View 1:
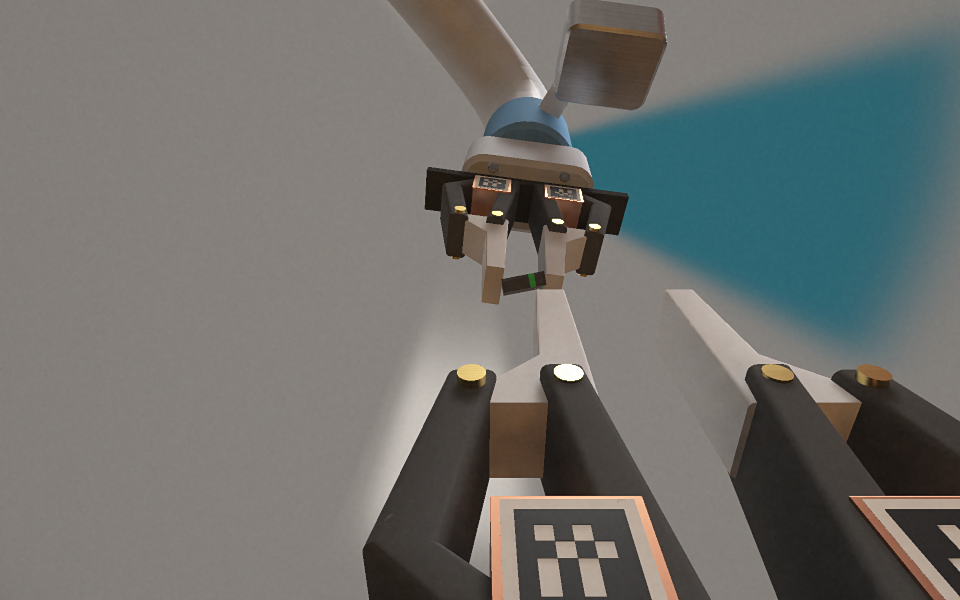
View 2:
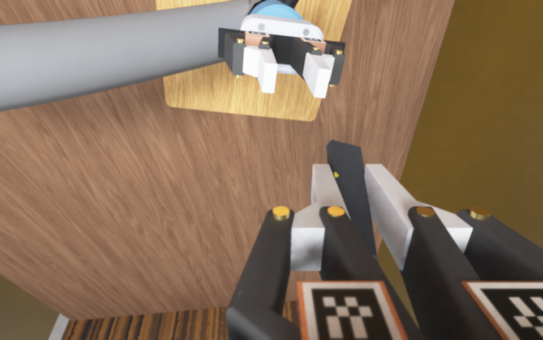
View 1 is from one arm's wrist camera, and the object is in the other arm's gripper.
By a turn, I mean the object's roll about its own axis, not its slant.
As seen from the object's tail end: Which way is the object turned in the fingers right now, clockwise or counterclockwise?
Clockwise
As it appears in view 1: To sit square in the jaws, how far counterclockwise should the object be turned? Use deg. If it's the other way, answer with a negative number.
-19
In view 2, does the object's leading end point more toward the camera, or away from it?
Away
